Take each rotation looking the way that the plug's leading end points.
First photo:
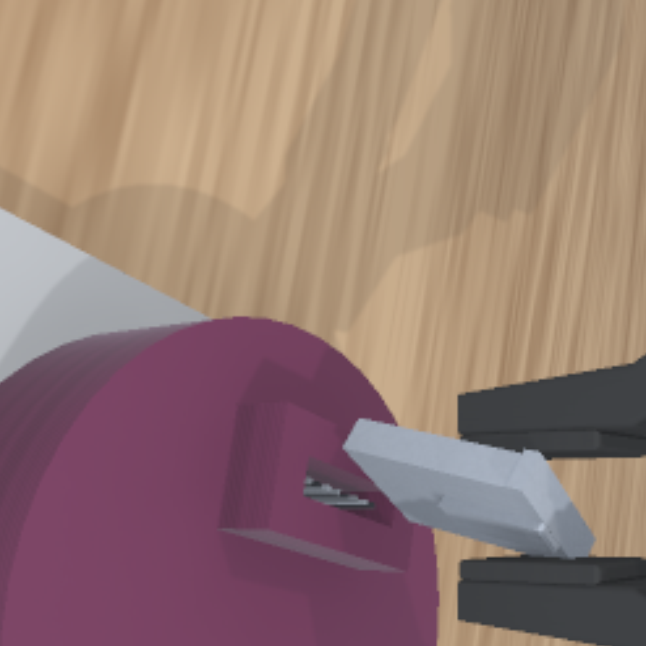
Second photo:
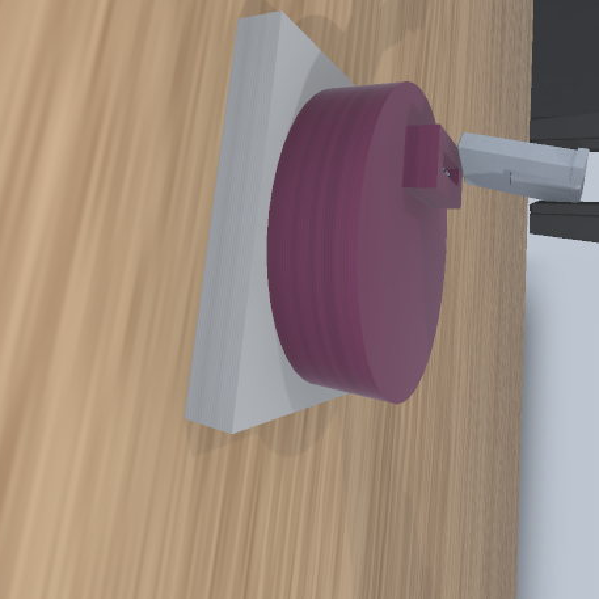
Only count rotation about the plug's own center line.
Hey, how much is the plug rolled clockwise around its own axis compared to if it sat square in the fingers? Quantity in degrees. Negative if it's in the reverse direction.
29.9
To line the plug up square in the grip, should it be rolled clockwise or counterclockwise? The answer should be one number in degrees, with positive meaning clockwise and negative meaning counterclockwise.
-29.9
